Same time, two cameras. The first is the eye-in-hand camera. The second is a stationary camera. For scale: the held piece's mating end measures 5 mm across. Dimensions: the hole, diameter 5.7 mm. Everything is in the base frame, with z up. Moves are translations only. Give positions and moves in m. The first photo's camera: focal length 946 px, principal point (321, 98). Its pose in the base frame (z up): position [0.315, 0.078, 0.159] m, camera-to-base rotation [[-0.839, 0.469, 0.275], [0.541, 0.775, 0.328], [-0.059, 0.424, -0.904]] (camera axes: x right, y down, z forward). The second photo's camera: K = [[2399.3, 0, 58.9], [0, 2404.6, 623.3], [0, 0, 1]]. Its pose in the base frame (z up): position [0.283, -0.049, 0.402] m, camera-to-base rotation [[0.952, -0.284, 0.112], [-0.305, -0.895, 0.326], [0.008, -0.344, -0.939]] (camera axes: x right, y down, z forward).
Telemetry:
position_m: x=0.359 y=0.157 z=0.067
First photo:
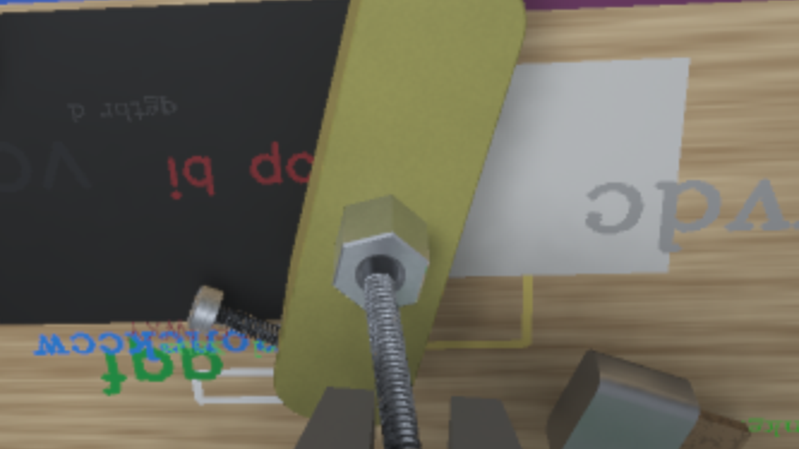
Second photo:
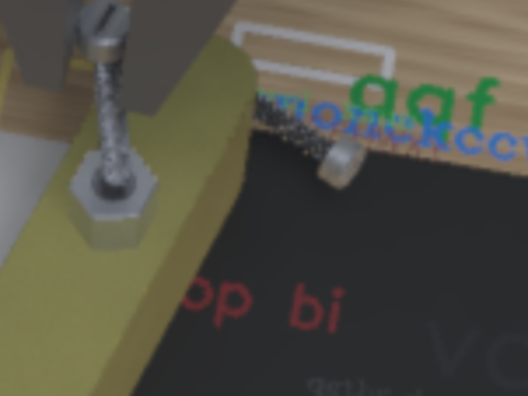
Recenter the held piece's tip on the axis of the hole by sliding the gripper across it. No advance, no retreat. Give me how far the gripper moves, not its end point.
x=-0.001 y=-0.001 z=0.000

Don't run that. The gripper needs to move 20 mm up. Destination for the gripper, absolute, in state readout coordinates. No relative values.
x=0.359 y=0.157 z=0.087
